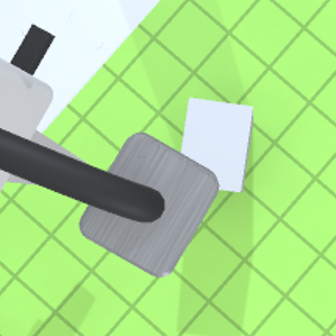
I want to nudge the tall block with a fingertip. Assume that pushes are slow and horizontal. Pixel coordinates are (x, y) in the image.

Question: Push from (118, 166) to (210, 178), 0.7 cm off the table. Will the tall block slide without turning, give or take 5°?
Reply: No
